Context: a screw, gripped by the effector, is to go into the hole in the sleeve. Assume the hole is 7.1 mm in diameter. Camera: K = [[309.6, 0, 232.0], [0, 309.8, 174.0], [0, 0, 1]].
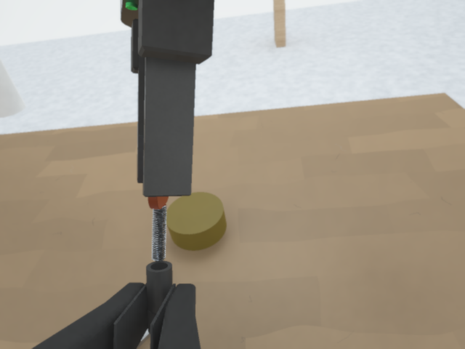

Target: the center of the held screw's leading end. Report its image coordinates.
(158, 258)

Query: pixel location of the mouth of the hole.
(159, 266)

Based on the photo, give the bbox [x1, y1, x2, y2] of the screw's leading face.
[151, 256, 165, 261]

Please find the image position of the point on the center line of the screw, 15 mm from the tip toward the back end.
(159, 225)

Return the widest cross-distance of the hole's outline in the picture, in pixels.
18

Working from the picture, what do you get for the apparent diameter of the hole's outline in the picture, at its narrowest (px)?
7

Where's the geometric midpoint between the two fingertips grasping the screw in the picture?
(161, 188)

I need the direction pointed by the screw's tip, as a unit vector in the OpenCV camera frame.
[-0.06, 0.99, 0.15]

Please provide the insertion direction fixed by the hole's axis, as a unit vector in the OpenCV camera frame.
[-0.02, 0.99, 0.16]

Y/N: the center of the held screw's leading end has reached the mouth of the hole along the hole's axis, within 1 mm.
yes

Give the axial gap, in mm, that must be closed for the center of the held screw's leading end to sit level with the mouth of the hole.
0 mm

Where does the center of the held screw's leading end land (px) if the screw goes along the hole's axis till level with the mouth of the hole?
(158, 259)

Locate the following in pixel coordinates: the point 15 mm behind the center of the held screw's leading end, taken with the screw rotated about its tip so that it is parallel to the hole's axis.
(157, 225)

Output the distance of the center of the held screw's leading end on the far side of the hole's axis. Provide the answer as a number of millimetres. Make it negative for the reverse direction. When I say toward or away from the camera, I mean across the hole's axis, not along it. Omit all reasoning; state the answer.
+7

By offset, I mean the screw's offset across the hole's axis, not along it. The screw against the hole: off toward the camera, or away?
away

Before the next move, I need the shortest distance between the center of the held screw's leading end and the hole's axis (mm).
7
